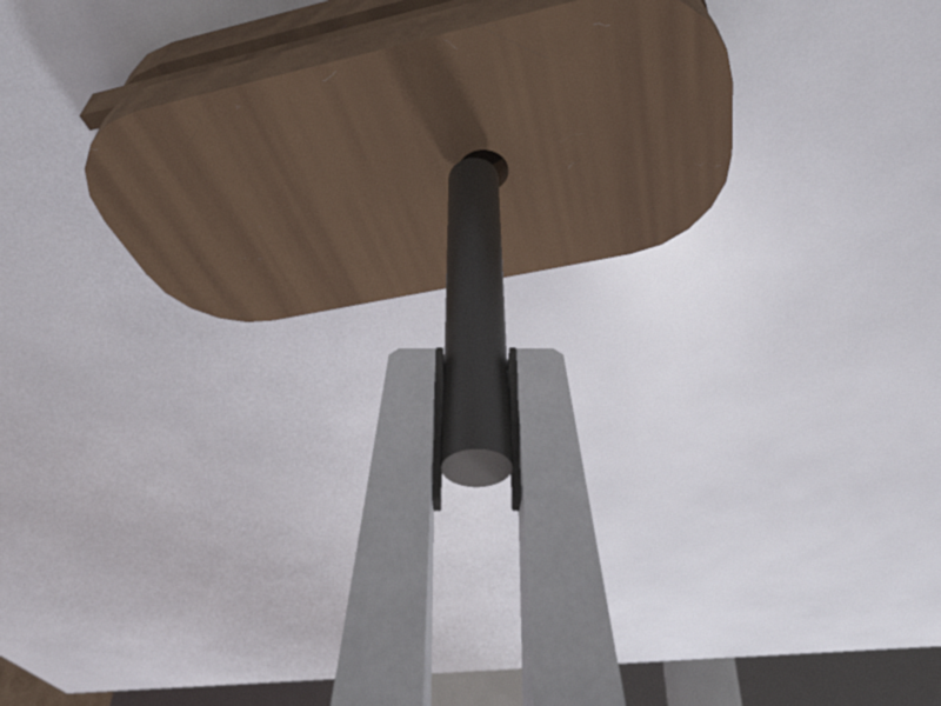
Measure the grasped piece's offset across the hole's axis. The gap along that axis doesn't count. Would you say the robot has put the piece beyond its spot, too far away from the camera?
No
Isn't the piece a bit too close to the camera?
Yes
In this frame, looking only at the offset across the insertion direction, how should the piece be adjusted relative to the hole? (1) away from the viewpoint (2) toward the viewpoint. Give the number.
1
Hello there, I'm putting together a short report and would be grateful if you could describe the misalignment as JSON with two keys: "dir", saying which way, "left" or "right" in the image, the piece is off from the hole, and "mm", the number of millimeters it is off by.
{"dir": "left", "mm": 1.6}
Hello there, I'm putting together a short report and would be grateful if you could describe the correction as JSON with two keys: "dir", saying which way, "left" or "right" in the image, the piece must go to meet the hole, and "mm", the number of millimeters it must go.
{"dir": "right", "mm": 1.6}
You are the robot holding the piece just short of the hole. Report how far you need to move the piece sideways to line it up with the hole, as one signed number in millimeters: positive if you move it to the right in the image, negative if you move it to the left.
+1.6 mm
